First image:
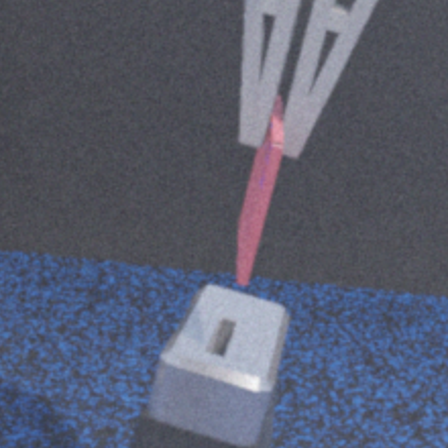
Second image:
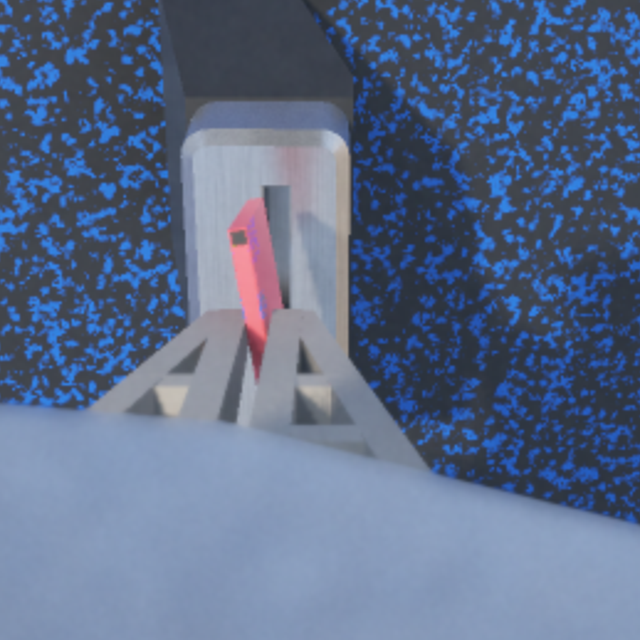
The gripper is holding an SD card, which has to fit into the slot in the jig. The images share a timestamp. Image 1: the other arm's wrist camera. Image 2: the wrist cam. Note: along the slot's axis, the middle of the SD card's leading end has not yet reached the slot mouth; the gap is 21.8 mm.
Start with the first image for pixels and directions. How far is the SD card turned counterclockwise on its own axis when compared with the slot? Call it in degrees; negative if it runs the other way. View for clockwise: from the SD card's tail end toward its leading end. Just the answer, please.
10
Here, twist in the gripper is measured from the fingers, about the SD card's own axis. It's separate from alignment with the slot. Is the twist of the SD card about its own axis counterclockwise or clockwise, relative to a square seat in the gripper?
counterclockwise
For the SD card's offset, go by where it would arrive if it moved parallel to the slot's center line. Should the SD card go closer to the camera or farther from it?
Farther
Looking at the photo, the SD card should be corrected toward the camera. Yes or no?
No
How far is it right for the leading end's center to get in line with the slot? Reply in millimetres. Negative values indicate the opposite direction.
1
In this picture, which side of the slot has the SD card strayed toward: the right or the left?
It has strayed toward the left.
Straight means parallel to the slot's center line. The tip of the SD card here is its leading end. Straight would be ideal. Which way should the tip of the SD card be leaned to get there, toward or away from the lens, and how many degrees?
Toward the lens, 16°
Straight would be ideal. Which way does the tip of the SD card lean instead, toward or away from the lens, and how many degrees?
Away from the lens, 16°
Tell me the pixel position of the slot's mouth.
[222, 335]
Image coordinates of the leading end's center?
[242, 254]
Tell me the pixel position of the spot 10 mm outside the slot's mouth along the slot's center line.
[234, 295]
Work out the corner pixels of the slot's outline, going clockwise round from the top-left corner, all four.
[222, 316], [237, 320], [223, 356], [206, 351]
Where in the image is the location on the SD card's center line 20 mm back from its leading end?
[263, 172]
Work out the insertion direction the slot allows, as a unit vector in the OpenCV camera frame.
[-0.24, 0.91, 0.34]
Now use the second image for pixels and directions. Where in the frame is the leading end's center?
[271, 285]
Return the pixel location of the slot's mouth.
[277, 266]
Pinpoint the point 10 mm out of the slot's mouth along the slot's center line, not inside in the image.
[274, 296]
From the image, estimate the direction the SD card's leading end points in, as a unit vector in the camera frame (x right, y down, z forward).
[0.00, -0.13, 0.99]
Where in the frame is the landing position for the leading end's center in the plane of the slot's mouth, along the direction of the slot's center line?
[278, 222]
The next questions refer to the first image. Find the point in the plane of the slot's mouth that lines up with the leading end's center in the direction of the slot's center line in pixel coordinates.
[216, 345]
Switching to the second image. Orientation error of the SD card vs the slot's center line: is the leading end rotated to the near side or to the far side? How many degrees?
16 degrees to the far side
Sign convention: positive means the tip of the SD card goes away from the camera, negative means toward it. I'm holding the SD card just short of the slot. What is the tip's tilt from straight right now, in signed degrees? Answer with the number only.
16
